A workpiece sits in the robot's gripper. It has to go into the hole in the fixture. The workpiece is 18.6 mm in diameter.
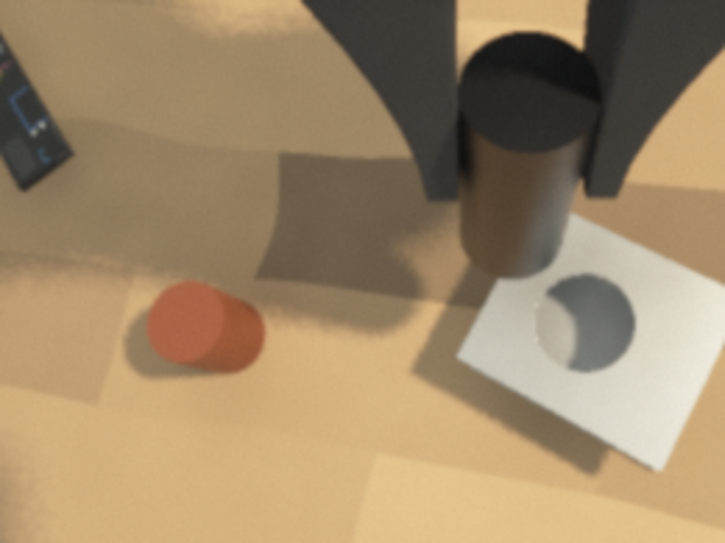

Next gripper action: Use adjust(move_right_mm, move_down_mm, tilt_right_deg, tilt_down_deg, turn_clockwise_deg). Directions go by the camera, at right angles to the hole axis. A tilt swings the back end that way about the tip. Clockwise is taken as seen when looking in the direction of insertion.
adjust(11.0, 11.7, -9, 8, 0)
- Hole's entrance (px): (584, 321)
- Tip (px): (511, 230)
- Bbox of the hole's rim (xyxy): [534, 272, 635, 372]
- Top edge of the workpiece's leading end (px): (509, 182)
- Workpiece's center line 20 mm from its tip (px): (517, 181)
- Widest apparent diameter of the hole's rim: 102 px
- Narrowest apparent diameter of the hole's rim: 99 px
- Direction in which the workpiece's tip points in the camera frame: [0.02, 0.42, 0.91]
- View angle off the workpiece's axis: 23 degrees
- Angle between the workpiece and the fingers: 16 degrees
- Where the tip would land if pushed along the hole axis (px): (528, 267)
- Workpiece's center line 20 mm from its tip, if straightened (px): (496, 198)
